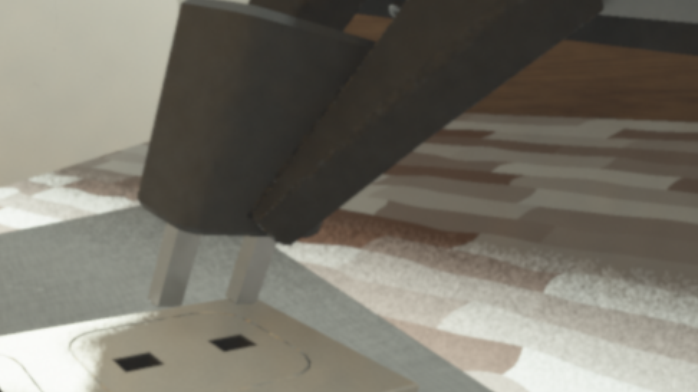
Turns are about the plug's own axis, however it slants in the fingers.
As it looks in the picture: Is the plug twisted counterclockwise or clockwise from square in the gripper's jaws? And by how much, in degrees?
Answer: Counterclockwise, 5.0°

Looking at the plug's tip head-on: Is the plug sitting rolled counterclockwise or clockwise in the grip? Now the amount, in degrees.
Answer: Clockwise, 5.0°

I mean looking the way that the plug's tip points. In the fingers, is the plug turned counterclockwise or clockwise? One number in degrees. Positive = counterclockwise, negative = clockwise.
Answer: 5.0
